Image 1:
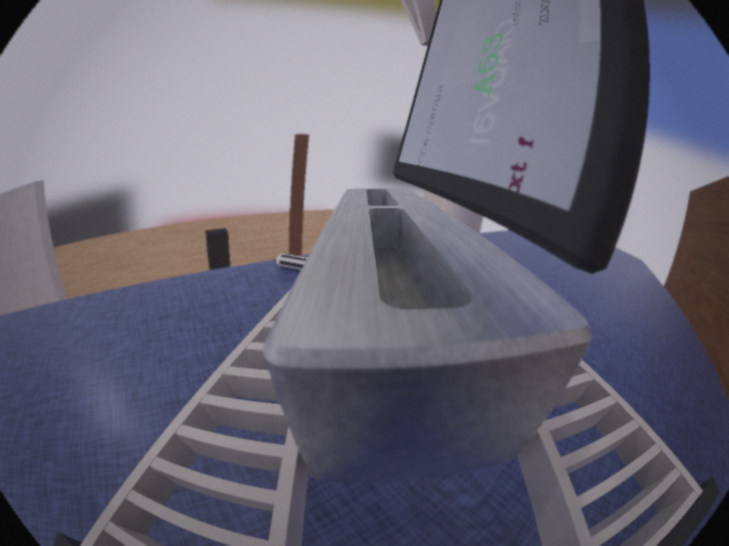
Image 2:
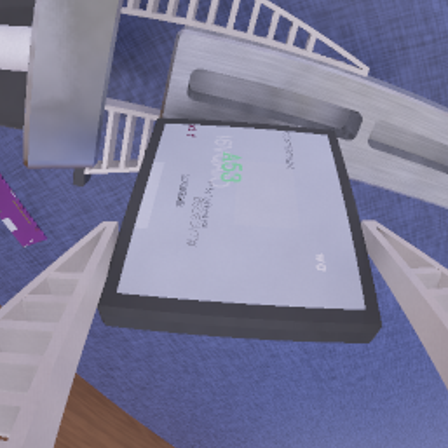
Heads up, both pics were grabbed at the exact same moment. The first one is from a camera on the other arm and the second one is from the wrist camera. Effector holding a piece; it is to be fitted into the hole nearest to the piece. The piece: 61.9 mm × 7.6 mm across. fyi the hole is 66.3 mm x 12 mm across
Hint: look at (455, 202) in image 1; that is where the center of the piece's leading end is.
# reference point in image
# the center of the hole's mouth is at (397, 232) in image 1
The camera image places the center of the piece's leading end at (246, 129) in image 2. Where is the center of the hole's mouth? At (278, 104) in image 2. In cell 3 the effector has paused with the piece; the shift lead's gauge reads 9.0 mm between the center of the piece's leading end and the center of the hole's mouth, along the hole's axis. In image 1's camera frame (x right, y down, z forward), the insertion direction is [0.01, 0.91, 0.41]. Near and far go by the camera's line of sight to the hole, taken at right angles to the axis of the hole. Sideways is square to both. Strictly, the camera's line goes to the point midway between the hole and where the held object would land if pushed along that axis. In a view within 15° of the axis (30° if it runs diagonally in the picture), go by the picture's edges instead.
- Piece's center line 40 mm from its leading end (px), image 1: (500, 27)
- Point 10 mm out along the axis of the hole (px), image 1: (398, 189)
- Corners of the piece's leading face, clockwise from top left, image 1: (395, 178), (411, 182), (592, 274), (574, 268)
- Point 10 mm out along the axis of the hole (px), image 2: (282, 111)
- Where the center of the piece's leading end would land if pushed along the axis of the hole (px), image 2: (244, 122)
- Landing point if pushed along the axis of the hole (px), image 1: (451, 246)
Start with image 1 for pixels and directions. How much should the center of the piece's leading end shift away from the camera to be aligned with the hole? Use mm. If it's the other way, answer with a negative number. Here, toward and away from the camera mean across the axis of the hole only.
7.6
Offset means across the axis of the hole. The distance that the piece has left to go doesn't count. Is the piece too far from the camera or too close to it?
Too close to the camera, by 7.6 mm.
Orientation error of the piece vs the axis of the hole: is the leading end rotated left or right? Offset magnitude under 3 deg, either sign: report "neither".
Left
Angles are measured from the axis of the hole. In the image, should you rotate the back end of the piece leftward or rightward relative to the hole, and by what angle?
Leftward, 14°
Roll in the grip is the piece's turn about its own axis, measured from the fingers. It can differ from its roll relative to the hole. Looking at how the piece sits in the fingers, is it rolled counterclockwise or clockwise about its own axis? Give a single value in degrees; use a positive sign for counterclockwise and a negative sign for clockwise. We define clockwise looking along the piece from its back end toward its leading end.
-1
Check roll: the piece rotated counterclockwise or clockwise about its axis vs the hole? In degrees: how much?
Counterclockwise, 12 deg
